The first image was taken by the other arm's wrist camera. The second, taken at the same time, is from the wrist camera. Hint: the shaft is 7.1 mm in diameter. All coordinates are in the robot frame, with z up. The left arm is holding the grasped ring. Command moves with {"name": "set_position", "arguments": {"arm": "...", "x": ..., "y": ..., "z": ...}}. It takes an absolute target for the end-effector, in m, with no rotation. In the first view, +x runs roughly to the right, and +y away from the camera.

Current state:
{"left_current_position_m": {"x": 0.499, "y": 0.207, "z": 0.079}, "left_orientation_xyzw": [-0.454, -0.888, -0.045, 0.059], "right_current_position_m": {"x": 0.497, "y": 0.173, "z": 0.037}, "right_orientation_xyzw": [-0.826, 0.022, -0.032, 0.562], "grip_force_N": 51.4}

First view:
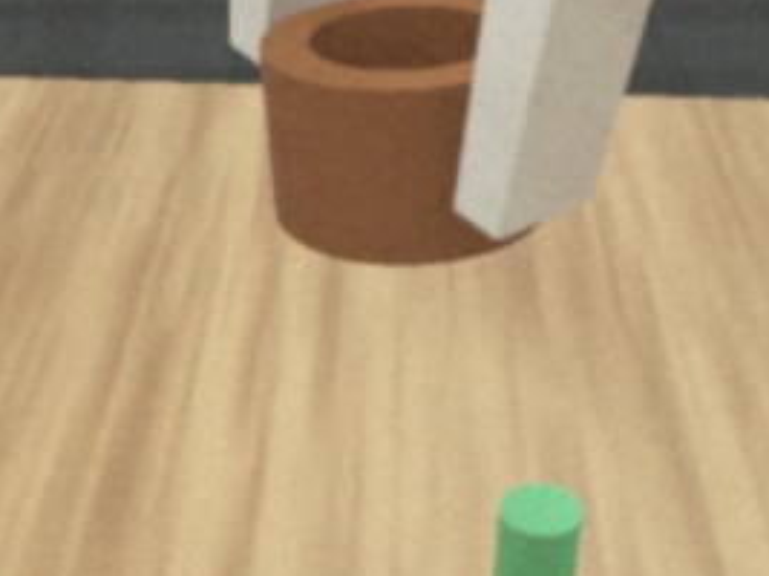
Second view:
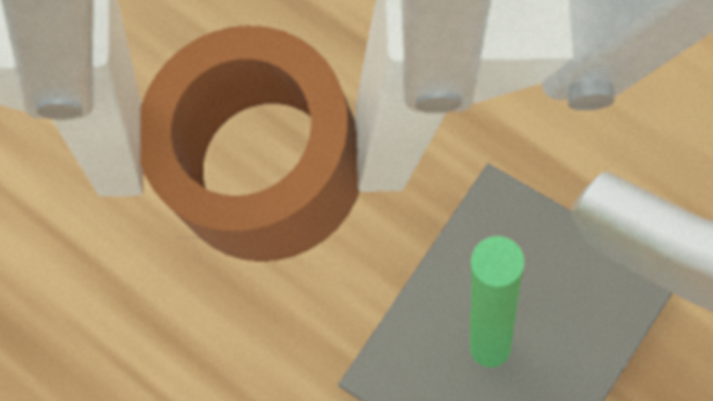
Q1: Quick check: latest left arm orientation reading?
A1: [-0.454, -0.888, -0.045, 0.059]
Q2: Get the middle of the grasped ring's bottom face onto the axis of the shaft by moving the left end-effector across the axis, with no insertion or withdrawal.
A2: {"name": "set_position", "arguments": {"arm": "left", "x": 0.507, "y": 0.176, "z": 0.079}}
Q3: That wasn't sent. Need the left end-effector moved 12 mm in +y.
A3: {"name": "set_position", "arguments": {"arm": "left", "x": 0.499, "y": 0.219, "z": 0.079}}
